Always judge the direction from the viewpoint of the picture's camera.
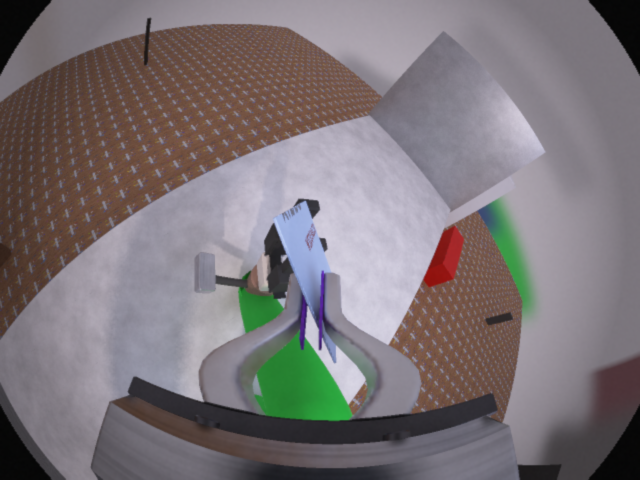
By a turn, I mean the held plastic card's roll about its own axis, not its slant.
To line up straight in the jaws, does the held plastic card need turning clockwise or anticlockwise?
Clockwise
